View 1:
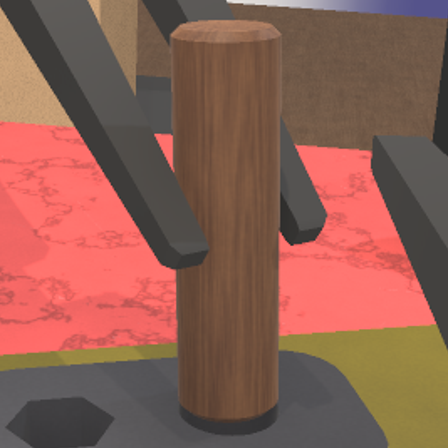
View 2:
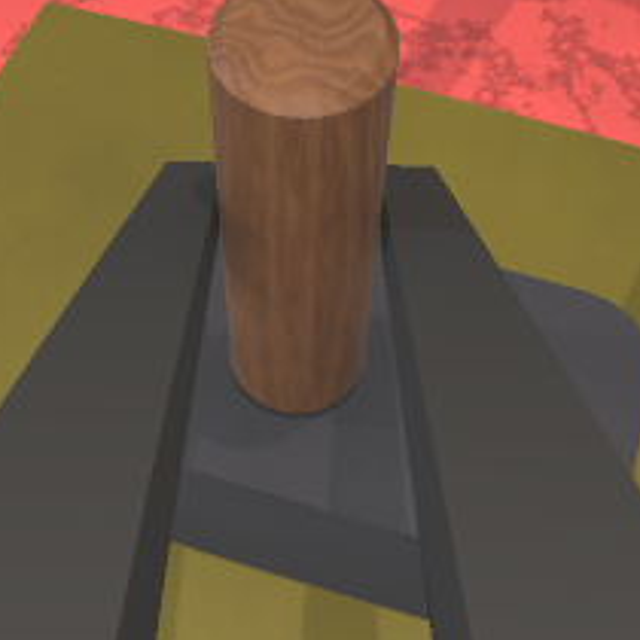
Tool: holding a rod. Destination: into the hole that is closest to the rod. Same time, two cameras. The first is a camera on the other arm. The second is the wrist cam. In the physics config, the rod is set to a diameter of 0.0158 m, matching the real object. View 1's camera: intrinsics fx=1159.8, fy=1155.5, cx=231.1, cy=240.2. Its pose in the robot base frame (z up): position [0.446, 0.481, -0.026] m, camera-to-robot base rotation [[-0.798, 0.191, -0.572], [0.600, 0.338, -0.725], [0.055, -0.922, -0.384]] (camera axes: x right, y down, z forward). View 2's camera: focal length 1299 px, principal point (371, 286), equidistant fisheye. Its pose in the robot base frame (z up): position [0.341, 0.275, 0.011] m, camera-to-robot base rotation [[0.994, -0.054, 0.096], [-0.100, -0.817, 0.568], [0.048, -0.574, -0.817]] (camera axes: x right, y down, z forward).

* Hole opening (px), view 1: (228, 408)
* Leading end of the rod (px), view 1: (228, 403)
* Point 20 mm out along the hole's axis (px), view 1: (235, 294)
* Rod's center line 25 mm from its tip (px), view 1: (227, 253)
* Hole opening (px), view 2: (297, 359)
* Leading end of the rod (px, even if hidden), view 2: (297, 357)
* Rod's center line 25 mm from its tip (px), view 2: (299, 249)
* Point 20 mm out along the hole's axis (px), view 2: (297, 261)
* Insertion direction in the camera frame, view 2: [-0.05, 0.57, 0.82]
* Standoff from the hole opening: 1 mm
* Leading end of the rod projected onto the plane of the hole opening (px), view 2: (297, 360)
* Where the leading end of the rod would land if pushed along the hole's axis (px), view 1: (228, 408)
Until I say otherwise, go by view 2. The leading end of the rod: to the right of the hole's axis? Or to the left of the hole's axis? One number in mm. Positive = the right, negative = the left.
0
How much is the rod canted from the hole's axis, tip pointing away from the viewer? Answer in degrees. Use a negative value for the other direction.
+6
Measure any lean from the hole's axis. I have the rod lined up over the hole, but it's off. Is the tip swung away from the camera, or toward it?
Away from the camera.
